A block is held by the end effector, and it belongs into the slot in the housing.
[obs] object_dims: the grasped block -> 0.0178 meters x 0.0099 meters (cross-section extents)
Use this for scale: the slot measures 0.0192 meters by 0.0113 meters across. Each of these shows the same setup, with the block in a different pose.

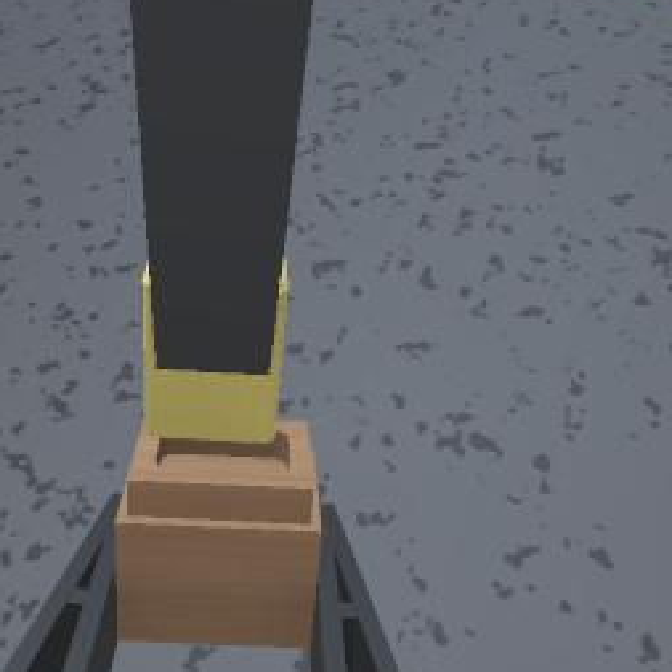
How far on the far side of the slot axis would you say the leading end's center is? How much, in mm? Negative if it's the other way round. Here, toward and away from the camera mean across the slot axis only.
-1.3
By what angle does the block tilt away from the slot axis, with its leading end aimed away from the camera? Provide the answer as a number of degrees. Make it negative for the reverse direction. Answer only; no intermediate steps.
+8.1
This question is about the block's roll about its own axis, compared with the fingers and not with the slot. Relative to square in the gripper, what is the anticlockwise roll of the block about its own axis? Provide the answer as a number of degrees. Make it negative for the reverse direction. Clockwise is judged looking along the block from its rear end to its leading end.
0.0
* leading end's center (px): (211, 420)

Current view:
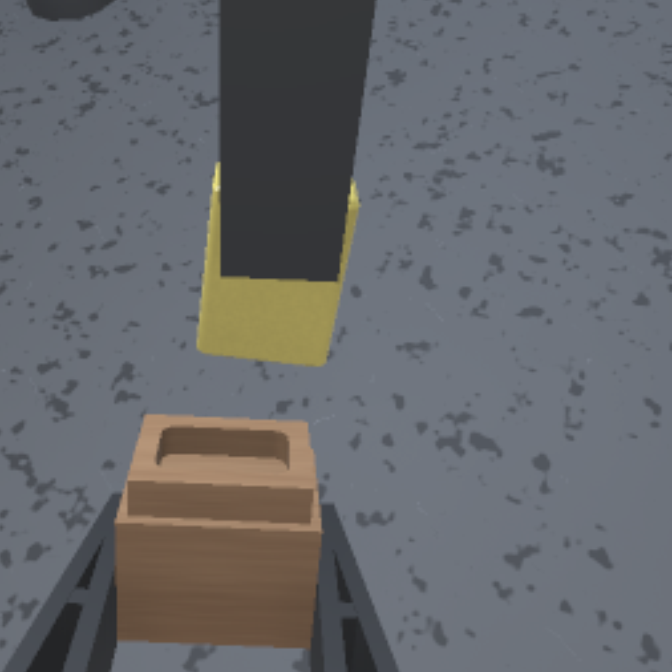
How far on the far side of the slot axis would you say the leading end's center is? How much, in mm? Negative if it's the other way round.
+1.5
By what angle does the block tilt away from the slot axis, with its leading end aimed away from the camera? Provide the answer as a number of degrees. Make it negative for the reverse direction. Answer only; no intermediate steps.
+10.0
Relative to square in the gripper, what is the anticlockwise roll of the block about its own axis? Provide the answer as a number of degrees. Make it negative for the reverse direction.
+0.4
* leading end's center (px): (261, 342)
